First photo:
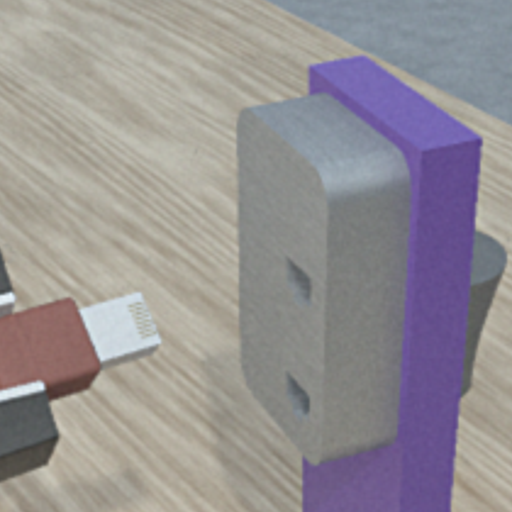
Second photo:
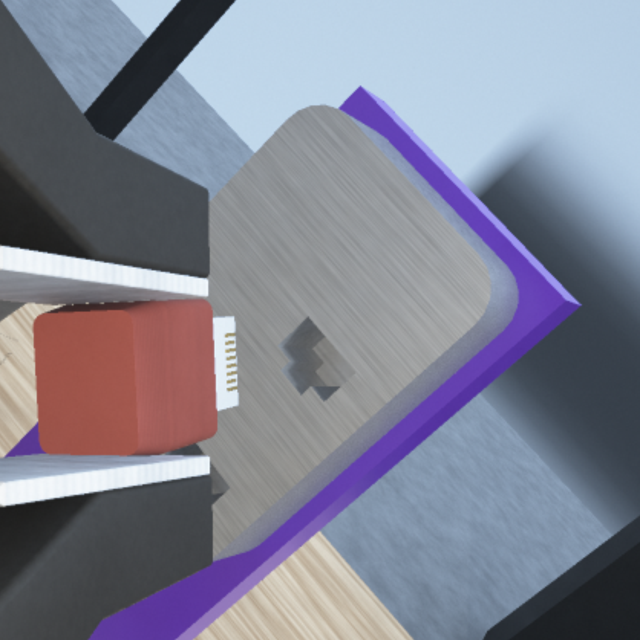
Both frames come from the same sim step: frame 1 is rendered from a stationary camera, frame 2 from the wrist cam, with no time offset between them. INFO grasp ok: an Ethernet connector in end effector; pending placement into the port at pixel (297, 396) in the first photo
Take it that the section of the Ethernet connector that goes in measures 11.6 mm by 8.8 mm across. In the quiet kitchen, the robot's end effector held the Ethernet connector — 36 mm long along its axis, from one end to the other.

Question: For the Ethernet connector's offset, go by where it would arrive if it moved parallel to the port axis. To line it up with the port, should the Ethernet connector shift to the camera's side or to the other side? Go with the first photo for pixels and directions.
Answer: the other side

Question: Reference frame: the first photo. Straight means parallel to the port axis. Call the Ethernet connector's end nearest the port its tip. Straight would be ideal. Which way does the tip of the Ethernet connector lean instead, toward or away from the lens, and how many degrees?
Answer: Away from the lens, 5°

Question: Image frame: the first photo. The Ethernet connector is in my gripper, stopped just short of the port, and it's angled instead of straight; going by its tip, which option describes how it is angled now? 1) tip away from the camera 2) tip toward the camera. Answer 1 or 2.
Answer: 1

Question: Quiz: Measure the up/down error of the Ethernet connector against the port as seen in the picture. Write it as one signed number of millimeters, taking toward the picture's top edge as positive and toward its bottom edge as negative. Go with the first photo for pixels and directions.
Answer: +22.5 mm

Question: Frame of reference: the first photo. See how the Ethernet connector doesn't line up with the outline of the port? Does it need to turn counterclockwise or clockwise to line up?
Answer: counterclockwise

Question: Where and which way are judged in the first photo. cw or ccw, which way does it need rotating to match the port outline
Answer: ccw

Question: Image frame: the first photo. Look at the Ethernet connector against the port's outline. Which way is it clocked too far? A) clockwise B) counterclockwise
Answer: A

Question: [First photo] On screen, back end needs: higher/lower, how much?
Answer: Higher, 4°
